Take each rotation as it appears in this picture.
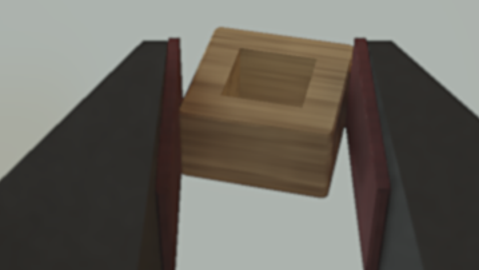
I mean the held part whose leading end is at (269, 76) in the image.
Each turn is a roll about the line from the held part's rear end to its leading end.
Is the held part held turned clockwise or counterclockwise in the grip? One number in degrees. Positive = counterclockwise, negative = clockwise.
-14

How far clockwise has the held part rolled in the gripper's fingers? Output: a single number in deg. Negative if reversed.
14

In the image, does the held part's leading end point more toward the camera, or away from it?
Toward
